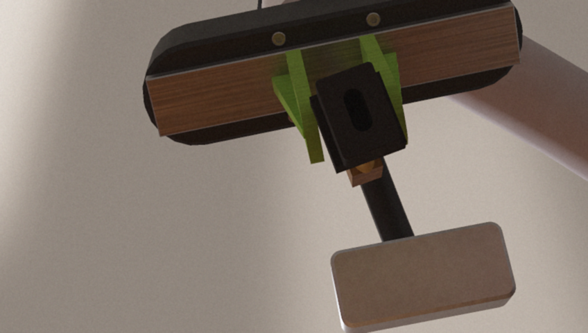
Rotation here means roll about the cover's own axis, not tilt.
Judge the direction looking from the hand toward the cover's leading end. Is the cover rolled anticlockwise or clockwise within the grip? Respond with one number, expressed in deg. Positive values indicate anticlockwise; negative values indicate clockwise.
-9
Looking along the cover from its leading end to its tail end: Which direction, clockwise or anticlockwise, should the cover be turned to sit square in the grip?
clockwise
